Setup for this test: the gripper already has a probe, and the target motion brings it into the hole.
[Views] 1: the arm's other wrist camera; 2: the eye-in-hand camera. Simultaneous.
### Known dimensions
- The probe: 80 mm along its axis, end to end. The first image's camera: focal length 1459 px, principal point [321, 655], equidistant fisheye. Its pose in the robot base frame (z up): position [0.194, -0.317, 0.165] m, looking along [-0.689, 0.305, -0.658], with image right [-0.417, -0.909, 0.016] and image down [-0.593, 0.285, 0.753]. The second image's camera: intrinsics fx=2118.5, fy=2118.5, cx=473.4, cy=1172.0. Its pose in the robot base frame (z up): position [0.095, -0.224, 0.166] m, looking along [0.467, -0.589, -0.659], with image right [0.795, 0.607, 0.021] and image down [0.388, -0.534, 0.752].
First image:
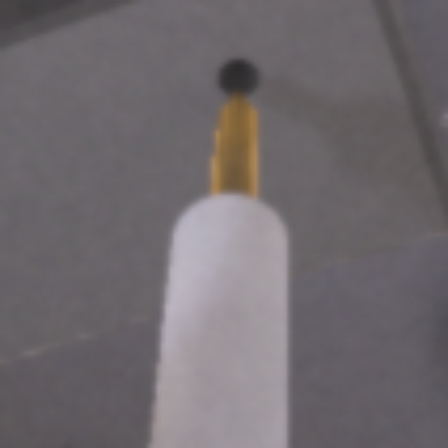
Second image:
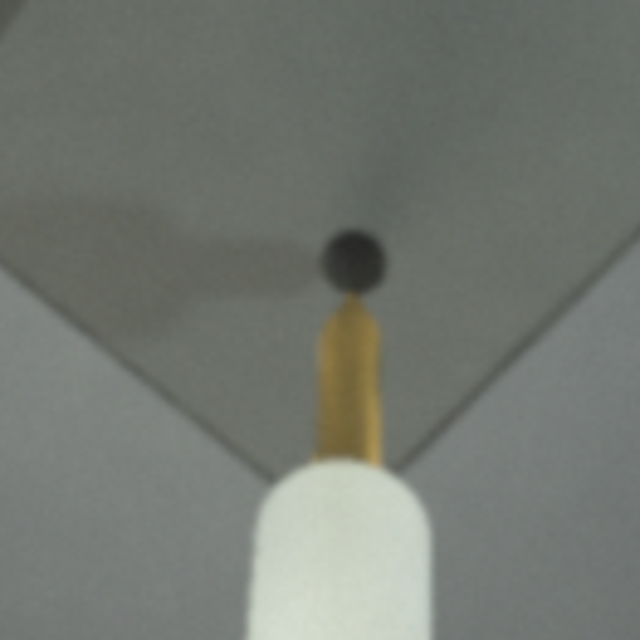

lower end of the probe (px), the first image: [239, 93]
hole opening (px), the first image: [238, 78]
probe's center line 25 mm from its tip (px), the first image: [231, 215]
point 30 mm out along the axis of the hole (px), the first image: [229, 223]
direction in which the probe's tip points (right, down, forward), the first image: [-0.02, -0.75, 0.66]
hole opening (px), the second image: [354, 263]
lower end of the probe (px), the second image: [353, 296]
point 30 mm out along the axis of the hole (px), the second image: [345, 498]
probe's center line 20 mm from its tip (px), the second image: [346, 452]
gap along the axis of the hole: 4 mm
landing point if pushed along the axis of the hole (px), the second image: [354, 268]
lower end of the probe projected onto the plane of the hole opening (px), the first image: [240, 76]
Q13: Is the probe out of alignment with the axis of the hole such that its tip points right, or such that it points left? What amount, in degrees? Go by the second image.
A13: 0 degrees
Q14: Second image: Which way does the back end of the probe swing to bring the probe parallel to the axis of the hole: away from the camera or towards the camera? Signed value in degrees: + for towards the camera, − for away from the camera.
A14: 0
